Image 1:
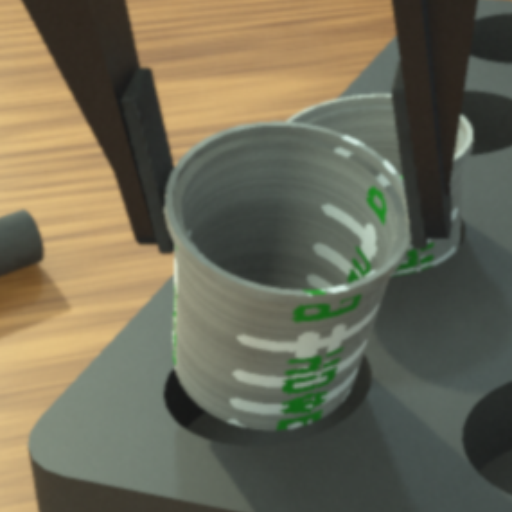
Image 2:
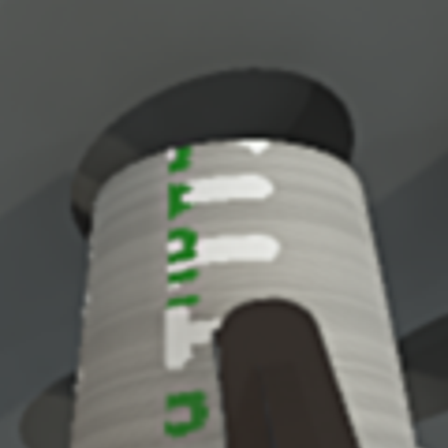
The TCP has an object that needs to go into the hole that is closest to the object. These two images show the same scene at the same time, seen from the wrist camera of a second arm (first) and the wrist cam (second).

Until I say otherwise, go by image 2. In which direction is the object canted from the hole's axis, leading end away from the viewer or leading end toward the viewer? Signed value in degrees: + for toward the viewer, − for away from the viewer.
10
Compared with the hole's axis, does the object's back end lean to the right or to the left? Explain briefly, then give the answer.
Leading end at (228, 208)
10 mm back along its center line: (233, 285)
If it were straight, that would be at (254, 272)
The difference has a component of 24.5 px to the left
At about 9.11 px/mm, that's 24.5 / 9.11 = 2.7 mm
Its back end leans asin(2.7 / 10) = 16° that way, so its leading end points to the right
Final answer: left
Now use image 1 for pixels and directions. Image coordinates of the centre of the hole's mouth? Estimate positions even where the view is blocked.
(268, 381)
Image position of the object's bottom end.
(266, 356)
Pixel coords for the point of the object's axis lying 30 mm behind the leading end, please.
(288, 229)
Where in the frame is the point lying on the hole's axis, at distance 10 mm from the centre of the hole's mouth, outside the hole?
(264, 331)
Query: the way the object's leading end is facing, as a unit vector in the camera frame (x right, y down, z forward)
[-0.20, 0.77, 0.60]
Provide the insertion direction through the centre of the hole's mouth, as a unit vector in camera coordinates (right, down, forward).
[0.01, 0.91, 0.41]
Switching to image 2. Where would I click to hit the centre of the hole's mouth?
(216, 178)
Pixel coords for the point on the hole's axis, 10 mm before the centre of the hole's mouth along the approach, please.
(240, 239)
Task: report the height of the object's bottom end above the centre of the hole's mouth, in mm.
5.0 mm
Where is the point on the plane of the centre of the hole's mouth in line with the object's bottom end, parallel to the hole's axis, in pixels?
(216, 177)
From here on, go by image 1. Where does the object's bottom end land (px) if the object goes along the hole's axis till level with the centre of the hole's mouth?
(268, 381)
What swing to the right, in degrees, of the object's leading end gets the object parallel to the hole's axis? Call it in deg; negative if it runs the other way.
9
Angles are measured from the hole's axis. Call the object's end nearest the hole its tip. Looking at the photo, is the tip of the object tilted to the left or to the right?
To the left.
